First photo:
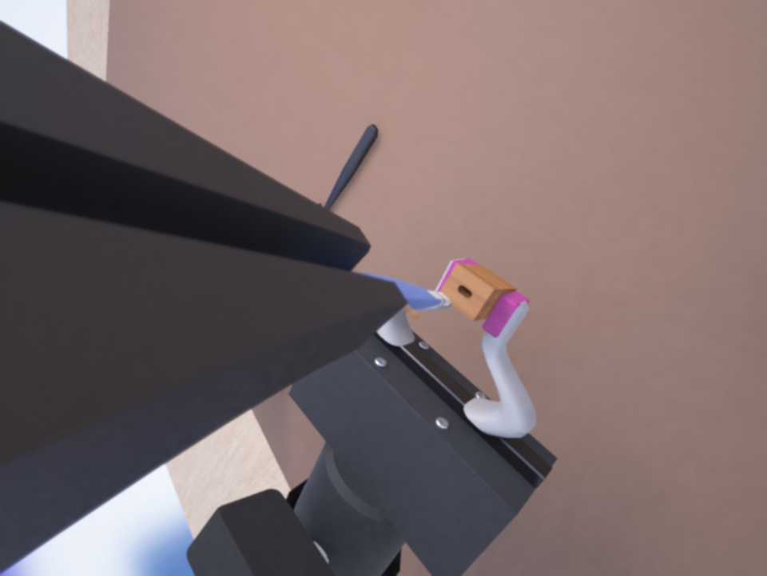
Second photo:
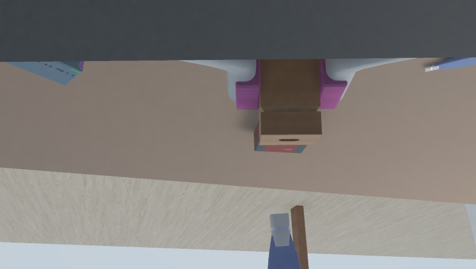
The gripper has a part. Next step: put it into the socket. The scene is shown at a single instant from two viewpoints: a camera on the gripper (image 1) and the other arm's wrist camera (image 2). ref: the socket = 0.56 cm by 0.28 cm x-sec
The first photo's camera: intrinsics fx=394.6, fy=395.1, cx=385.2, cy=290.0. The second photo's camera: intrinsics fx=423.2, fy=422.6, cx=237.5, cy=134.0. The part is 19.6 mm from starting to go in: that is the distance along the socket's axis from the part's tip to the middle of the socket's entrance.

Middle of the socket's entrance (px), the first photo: (464, 291)
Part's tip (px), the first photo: (444, 298)
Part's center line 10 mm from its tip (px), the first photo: (425, 296)
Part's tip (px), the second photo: (279, 213)
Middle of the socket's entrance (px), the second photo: (288, 140)
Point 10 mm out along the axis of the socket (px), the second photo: (290, 176)
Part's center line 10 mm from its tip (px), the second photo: (282, 253)
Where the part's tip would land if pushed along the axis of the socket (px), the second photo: (276, 140)
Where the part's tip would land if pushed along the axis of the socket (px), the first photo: (472, 297)

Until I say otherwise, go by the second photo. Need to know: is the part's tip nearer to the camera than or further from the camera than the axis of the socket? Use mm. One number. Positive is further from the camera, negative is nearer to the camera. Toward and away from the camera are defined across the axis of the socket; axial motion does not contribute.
-0.4

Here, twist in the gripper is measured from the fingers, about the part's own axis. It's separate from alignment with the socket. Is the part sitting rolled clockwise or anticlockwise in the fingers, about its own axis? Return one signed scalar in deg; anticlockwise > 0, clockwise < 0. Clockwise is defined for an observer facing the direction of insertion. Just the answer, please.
17

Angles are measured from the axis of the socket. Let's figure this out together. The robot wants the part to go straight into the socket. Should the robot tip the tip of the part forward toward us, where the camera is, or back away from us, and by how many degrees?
Back away from us, 3 degrees.

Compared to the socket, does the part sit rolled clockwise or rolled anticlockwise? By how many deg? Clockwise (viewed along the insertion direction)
Clockwise, 1 degree

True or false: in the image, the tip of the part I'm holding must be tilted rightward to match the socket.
True

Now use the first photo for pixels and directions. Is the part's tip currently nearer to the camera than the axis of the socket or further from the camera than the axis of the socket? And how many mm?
Nearer, 2.6 mm

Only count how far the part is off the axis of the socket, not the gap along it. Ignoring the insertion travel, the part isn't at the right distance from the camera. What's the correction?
Move it farther from the camera.
